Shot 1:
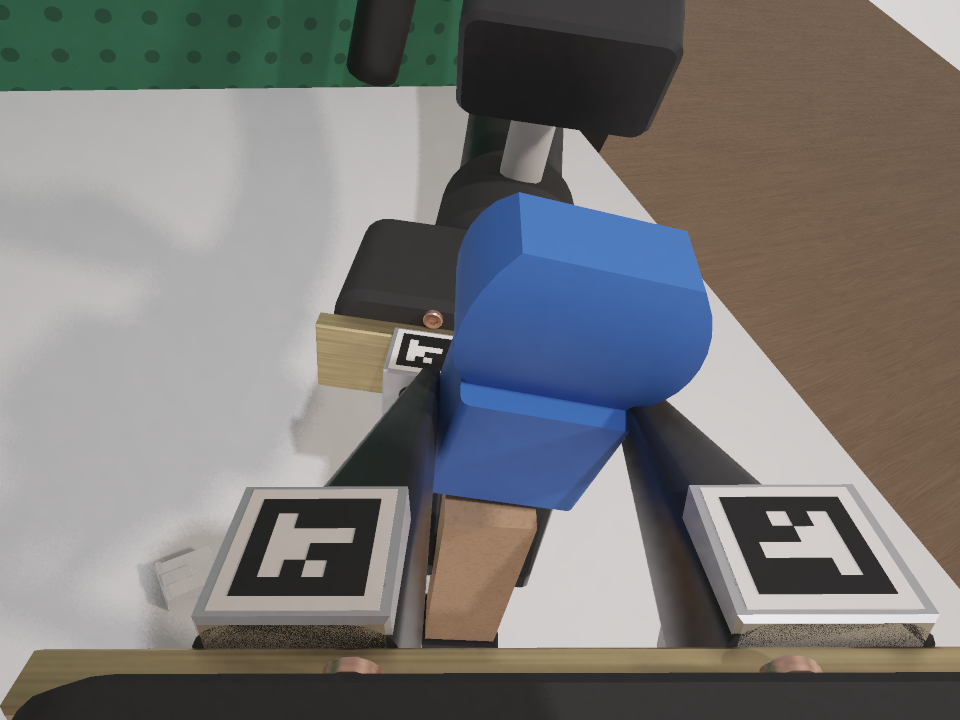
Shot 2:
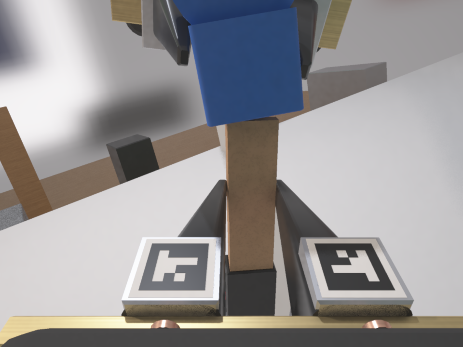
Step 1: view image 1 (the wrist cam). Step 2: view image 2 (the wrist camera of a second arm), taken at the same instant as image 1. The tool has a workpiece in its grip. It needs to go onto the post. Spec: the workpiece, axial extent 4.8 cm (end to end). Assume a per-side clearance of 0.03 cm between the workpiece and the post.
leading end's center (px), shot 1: (499, 453)
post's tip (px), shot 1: (490, 501)
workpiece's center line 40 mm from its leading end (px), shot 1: (585, 289)
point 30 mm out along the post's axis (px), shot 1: (519, 392)
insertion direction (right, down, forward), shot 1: [-0.12, 0.65, 0.75]
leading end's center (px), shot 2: (251, 111)
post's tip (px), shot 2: (250, 117)
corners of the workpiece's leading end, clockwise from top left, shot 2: (206, 112), (286, 97), (305, 110), (207, 127)
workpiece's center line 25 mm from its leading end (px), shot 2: (237, 14)
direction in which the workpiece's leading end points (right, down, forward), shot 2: [0.16, 0.91, 0.39]
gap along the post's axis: 3 mm
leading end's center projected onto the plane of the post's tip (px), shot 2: (251, 123)
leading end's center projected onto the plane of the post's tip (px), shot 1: (496, 464)

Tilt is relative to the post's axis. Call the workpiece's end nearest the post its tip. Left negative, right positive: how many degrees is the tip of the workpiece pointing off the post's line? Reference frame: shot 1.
-8.1°

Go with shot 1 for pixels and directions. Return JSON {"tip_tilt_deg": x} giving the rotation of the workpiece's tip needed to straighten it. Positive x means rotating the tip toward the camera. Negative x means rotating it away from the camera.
{"tip_tilt_deg": -2.0}

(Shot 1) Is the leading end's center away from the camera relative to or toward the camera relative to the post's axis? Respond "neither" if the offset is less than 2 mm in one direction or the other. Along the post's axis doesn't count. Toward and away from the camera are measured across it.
away

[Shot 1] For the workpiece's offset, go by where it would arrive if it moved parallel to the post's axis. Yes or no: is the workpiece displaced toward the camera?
No

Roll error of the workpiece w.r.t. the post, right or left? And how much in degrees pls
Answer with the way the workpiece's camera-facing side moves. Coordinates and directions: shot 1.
0.0°
